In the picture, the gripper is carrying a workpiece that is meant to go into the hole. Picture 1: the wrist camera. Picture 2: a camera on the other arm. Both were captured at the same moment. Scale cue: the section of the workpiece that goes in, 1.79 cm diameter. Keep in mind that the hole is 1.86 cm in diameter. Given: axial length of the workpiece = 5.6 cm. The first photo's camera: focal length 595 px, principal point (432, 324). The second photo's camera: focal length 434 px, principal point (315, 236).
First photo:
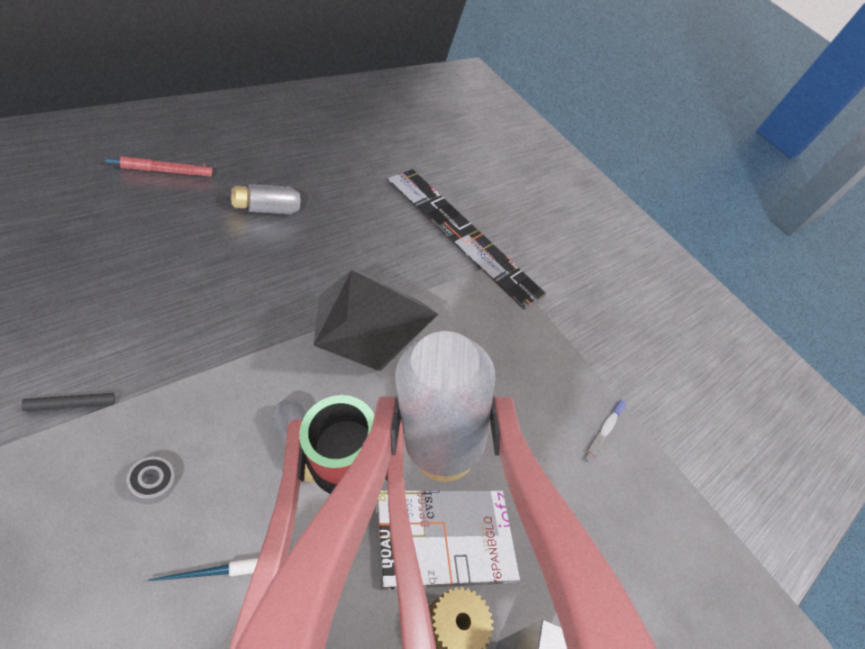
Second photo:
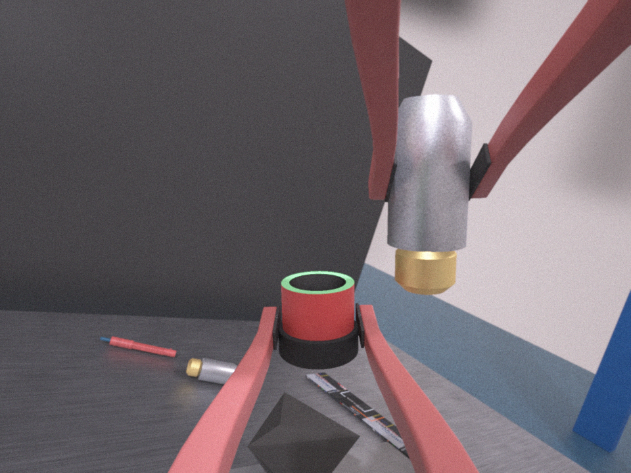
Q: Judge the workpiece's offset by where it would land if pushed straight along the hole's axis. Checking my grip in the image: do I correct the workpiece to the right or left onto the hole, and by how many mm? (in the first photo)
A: Left, 30.0 mm
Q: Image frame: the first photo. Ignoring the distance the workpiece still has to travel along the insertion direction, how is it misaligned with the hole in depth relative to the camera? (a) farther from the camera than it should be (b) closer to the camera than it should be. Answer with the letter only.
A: b
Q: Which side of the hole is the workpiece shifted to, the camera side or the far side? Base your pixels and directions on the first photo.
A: The camera side, 15.3 mm.
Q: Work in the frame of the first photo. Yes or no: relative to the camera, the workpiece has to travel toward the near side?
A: No
